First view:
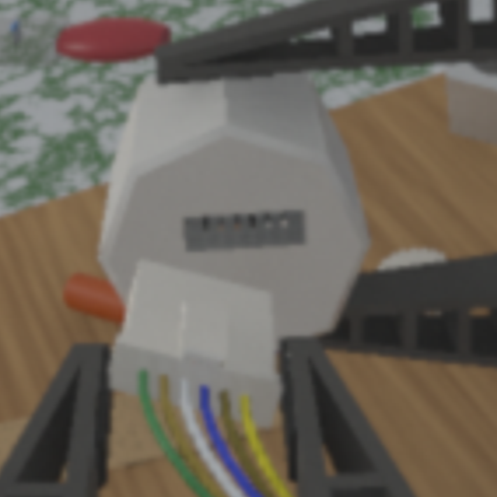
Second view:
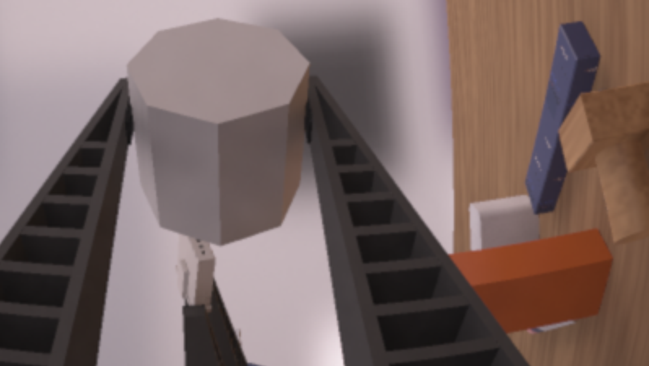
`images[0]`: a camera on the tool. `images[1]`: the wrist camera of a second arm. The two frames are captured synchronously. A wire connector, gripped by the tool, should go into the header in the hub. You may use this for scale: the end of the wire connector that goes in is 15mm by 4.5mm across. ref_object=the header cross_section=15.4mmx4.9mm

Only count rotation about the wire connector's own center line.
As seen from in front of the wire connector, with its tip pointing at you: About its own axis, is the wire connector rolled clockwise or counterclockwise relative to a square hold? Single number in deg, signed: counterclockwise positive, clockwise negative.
17

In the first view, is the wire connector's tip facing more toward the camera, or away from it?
away
